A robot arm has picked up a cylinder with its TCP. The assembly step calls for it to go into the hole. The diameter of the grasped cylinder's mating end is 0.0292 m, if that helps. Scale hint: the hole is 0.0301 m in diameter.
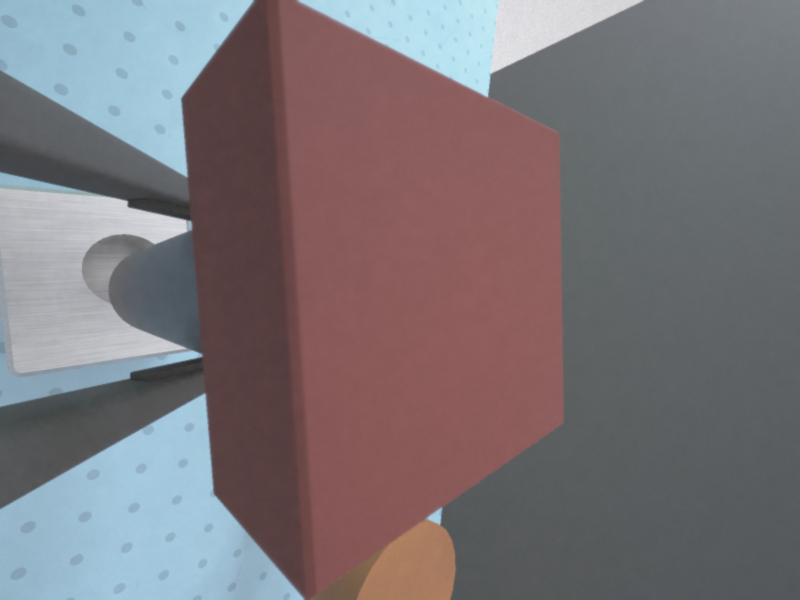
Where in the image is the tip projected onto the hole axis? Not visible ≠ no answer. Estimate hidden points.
(151, 265)
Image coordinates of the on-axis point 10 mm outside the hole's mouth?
(132, 269)
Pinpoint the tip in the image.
(162, 290)
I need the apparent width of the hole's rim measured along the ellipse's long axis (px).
88
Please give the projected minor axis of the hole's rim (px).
72
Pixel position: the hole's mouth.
(128, 270)
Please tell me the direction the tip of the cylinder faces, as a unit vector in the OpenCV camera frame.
[-0.69, -0.02, 0.72]
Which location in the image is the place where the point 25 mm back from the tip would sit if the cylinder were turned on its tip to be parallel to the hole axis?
(182, 290)
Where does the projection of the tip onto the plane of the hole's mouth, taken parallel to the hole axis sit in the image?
(137, 290)
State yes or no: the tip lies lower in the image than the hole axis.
yes
